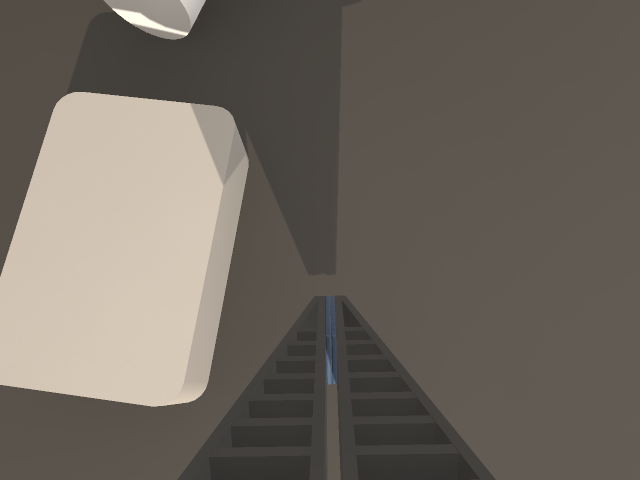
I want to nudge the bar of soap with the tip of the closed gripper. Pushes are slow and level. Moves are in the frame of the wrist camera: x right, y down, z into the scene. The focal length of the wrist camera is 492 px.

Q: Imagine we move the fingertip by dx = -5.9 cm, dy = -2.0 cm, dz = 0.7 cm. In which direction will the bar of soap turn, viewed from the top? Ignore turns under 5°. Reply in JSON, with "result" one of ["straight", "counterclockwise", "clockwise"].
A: {"result": "straight"}

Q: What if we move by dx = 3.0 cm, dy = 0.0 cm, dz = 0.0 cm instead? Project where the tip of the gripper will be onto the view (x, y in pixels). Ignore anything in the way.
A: [431, 317]

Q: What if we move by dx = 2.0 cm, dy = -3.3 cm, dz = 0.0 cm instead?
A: [398, 205]

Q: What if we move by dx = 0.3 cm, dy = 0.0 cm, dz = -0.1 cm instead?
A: [341, 315]

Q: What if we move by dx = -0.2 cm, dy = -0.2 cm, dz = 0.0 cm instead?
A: [322, 309]
